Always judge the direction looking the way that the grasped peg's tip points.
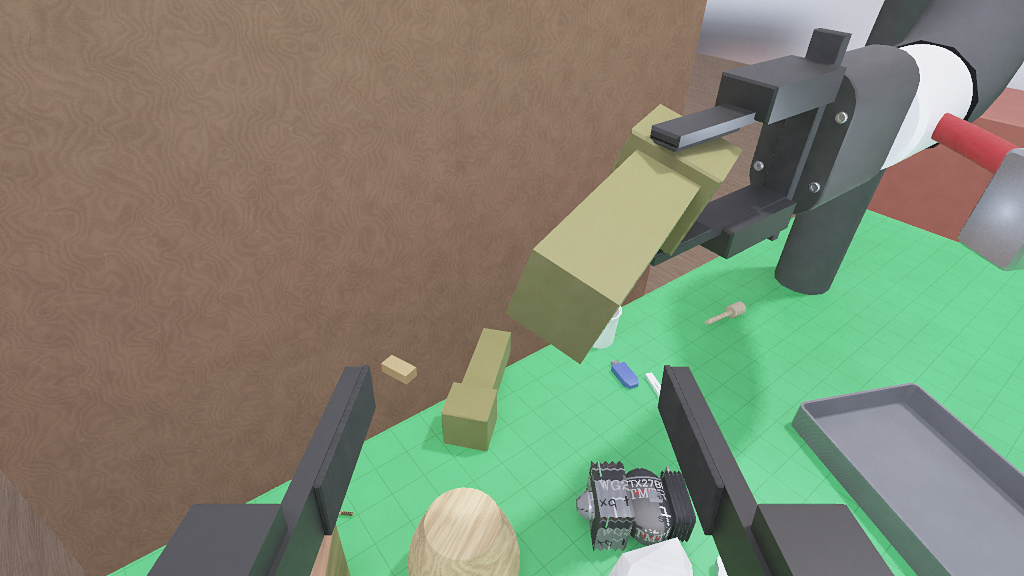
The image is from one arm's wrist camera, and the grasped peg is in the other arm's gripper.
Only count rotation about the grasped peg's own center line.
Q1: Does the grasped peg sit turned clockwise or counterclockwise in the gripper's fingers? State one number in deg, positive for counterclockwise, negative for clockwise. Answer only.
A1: 18
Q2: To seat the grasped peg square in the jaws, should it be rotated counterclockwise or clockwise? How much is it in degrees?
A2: Clockwise, 18°
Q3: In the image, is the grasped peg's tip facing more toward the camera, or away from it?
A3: Toward
